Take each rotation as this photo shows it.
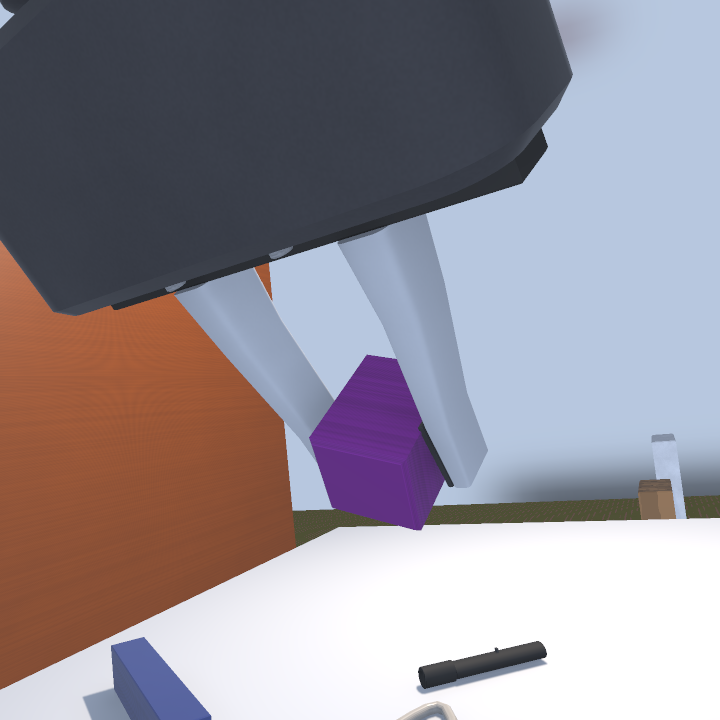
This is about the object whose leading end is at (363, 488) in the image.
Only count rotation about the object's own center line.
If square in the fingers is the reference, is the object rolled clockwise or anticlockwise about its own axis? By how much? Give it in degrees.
clockwise, 18.8°
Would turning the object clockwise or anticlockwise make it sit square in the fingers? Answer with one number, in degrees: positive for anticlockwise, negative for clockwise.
18.8
